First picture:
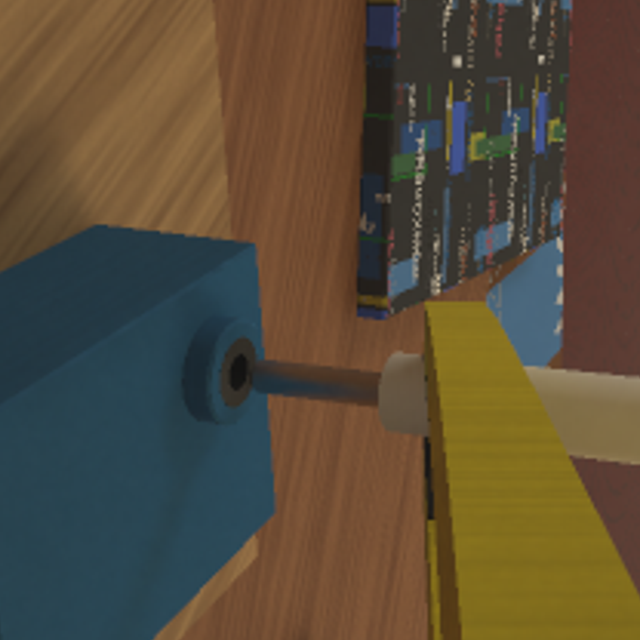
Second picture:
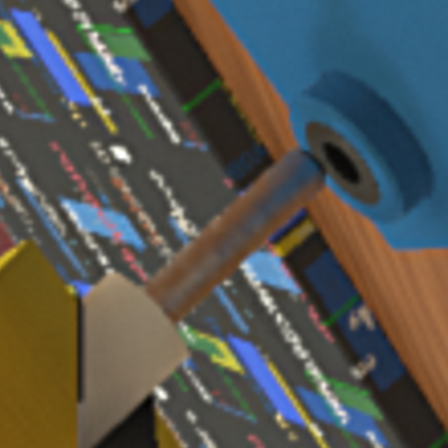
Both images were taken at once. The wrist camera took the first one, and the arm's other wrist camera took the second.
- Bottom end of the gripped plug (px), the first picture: (256, 375)
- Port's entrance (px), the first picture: (238, 372)
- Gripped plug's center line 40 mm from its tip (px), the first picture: (584, 414)
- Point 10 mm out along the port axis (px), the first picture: (313, 385)
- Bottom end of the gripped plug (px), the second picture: (313, 163)
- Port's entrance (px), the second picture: (342, 163)
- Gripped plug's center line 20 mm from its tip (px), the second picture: (129, 332)
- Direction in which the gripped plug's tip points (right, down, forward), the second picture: [0.72, -0.64, 0.25]
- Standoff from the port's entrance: 1.2 mm
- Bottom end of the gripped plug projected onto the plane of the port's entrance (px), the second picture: (324, 153)
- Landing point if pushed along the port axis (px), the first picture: (247, 374)
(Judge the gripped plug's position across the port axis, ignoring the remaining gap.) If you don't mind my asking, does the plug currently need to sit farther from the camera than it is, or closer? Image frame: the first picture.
closer
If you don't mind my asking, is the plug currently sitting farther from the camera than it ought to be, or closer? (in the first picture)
farther
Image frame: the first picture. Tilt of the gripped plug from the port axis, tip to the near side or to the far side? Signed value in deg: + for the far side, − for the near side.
1.0
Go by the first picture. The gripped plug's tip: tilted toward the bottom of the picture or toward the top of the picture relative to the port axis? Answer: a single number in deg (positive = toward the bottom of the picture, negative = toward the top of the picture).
2.5
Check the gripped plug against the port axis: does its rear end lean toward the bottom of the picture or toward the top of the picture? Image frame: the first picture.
Up
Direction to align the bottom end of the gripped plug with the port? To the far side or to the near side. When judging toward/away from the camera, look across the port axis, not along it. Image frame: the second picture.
Near side
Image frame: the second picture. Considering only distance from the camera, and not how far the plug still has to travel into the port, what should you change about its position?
Move it closer to the camera
